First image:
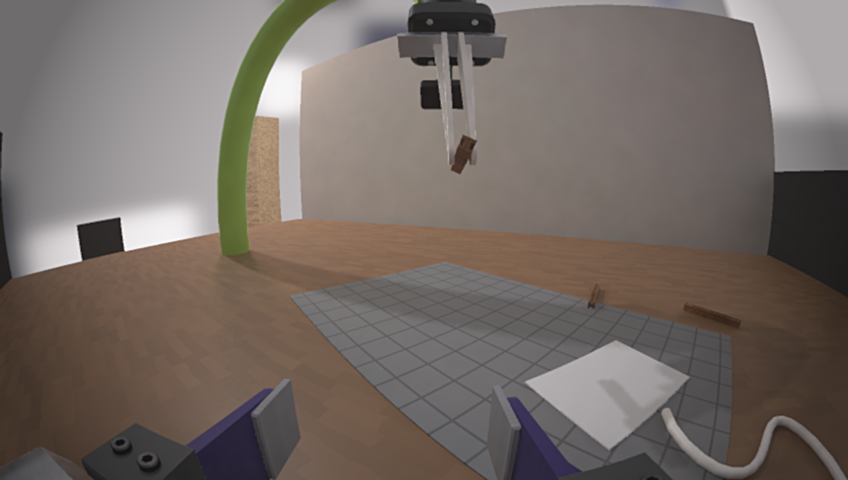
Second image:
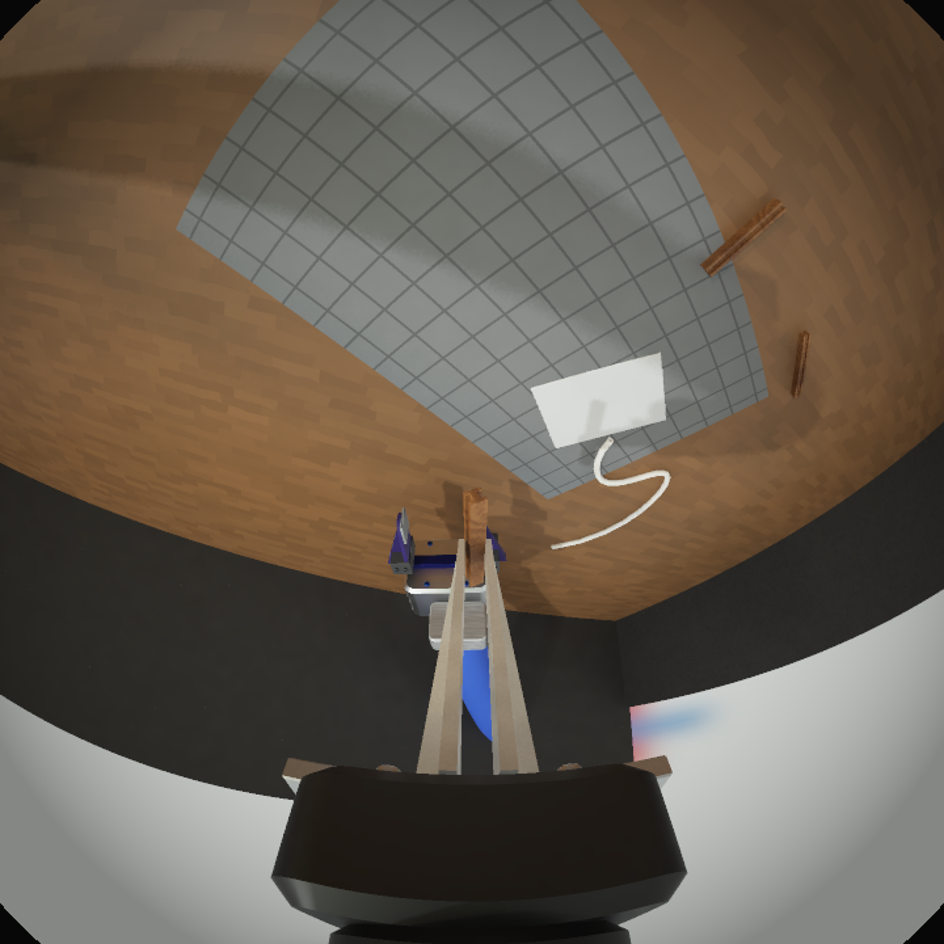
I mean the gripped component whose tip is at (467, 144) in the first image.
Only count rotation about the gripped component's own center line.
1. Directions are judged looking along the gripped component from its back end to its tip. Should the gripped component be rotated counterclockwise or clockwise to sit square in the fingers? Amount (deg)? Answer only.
Clockwise, 24 deg

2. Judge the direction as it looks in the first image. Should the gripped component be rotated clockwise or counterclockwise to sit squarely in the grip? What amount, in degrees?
Counterclockwise, 24 deg
